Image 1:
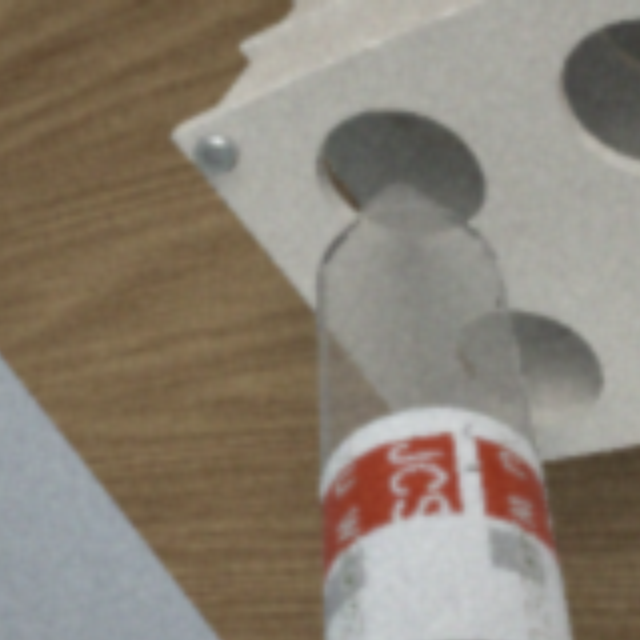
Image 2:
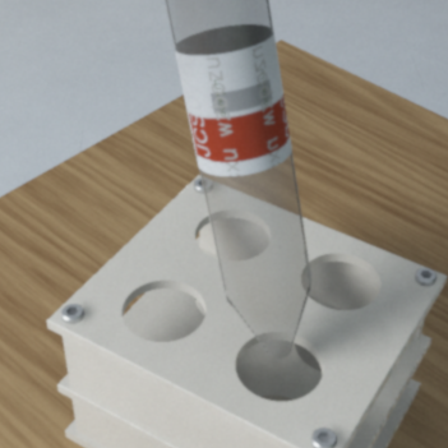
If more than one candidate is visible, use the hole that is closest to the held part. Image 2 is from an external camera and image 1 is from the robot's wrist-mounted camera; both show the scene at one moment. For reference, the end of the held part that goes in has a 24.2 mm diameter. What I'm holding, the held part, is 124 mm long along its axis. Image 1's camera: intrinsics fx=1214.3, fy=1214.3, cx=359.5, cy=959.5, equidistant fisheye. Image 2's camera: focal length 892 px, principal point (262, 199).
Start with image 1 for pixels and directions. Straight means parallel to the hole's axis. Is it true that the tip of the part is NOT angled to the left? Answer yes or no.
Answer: no

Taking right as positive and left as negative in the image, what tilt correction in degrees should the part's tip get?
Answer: 16°

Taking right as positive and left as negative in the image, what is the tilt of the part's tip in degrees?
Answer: -16°

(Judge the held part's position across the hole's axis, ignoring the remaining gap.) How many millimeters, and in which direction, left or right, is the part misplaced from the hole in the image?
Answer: 1.1 mm, right

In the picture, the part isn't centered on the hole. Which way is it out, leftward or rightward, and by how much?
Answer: Rightward, 1.1 mm

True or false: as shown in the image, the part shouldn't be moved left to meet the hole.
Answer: False

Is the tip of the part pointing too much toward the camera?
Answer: No

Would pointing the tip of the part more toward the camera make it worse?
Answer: No

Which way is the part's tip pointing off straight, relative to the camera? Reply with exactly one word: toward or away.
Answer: away
